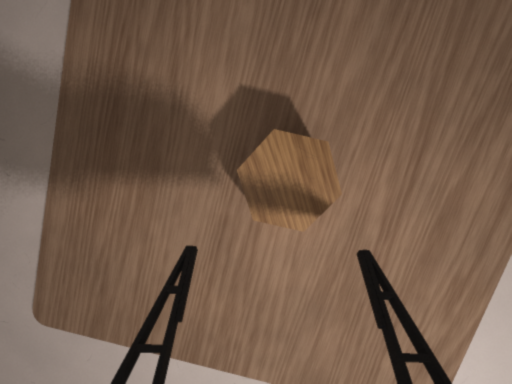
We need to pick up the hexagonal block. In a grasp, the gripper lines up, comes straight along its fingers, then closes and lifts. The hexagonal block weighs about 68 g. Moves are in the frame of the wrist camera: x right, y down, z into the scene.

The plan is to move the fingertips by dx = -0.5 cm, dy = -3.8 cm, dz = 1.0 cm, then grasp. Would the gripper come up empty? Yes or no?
Yes

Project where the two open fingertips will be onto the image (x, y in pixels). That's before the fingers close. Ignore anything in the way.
[193, 186] and [342, 188]

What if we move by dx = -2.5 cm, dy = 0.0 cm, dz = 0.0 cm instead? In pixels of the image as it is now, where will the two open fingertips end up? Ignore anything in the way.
[155, 247] and [315, 251]

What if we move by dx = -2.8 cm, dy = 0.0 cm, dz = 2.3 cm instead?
[166, 239] and [302, 242]

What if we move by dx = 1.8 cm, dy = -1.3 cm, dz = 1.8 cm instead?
[230, 221] and [371, 224]

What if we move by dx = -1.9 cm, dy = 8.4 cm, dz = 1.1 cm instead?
[172, 371] and [320, 376]

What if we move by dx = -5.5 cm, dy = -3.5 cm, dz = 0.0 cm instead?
[107, 189] and [265, 192]

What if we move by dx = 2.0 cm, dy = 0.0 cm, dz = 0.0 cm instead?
[229, 247] and [390, 251]

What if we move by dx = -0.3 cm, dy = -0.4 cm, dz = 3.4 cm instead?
[205, 231] and [332, 234]

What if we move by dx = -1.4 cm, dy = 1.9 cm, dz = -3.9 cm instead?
[141, 315] and [365, 322]
